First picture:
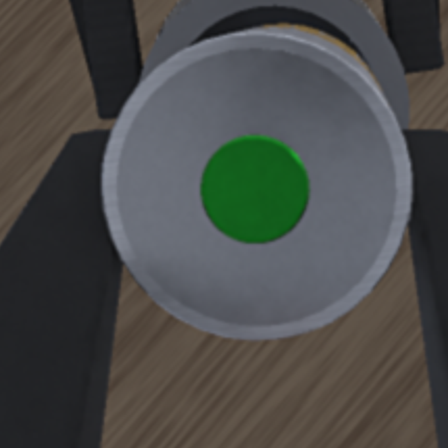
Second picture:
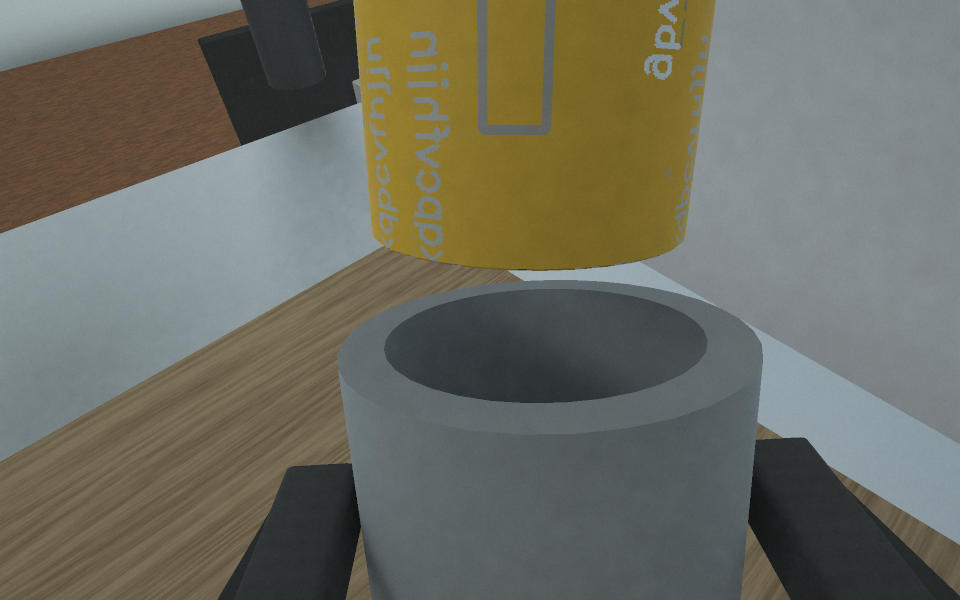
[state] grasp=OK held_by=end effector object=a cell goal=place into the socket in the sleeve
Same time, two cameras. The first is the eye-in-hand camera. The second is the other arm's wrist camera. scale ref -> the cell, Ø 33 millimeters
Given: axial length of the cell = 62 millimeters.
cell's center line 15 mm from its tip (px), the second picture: (528, 79)

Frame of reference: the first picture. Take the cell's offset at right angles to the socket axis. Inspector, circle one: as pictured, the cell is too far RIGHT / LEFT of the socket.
Right

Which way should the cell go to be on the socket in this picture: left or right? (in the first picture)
left

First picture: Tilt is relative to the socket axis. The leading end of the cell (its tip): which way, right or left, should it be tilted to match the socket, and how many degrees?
Left, 3.7°
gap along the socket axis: 1.16 cm
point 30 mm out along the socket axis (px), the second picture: (530, 41)
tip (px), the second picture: (525, 227)
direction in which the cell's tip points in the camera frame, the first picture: [0.06, -0.08, 0.99]
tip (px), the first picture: (282, 130)

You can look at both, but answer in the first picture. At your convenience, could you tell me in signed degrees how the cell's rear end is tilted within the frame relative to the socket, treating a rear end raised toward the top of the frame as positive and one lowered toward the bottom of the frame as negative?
+3.7°

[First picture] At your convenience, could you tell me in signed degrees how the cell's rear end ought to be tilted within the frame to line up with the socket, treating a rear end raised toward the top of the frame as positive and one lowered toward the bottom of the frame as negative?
-3.7°
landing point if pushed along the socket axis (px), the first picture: (281, 118)
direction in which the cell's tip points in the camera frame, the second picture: [0.01, 0.94, 0.35]

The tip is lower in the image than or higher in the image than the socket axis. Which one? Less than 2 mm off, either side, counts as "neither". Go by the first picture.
neither

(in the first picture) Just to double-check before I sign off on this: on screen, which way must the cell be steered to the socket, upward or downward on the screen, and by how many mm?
Upward, 1.1 mm
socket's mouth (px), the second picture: (540, 330)
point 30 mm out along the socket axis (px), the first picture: (275, 144)
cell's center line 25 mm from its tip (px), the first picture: (273, 149)
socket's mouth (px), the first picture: (273, 112)
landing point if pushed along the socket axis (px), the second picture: (528, 327)
